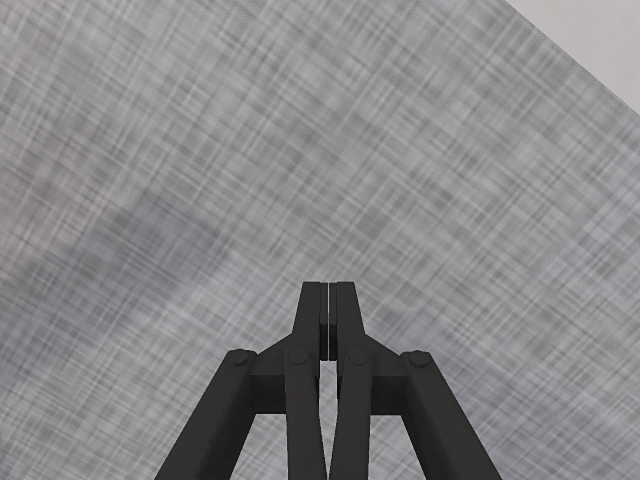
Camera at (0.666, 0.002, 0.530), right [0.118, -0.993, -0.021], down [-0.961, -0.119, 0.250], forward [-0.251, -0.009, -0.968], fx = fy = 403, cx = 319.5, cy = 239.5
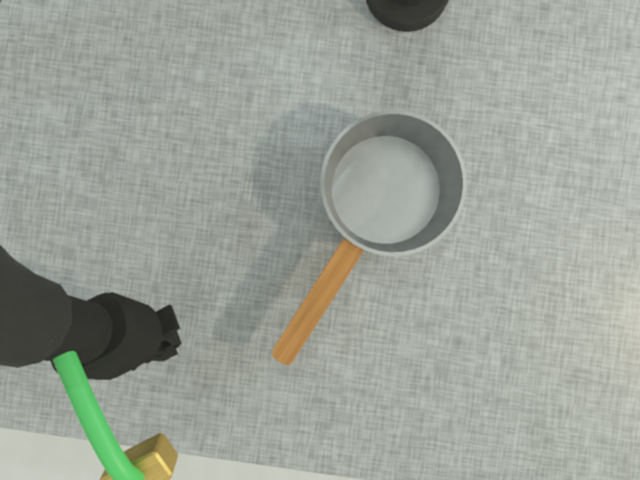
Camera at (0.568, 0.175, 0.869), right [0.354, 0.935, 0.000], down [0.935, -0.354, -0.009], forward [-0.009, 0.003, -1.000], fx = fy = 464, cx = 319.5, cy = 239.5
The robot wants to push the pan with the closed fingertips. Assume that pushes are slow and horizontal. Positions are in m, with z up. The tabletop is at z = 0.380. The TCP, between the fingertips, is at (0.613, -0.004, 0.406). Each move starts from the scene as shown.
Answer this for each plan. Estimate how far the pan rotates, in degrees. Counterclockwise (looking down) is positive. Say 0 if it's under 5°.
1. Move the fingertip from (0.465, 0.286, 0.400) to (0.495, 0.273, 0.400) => 0
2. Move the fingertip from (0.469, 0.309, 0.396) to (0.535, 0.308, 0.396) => -22
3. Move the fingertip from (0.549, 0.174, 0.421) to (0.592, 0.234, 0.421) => 31
